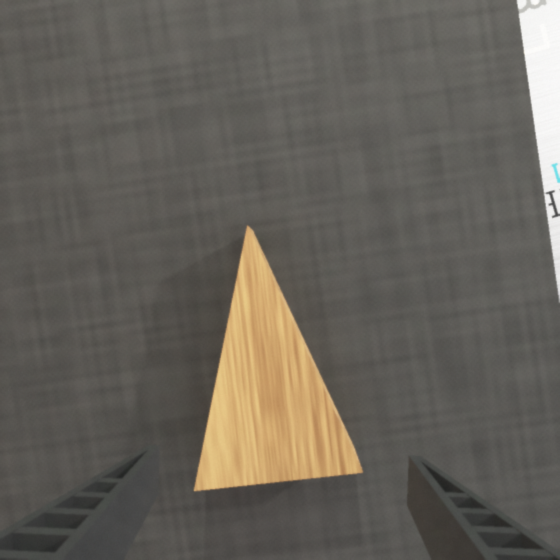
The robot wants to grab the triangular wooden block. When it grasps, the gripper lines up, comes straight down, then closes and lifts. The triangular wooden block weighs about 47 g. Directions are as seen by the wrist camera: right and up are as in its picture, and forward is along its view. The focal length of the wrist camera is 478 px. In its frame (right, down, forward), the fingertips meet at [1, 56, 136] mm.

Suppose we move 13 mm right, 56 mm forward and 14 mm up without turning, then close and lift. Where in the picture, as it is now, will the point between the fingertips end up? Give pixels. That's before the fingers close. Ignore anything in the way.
[314, 383]

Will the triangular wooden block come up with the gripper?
No

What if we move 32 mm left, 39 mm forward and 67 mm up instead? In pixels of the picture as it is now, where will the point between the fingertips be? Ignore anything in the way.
[194, 248]

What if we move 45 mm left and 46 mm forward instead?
[165, 425]
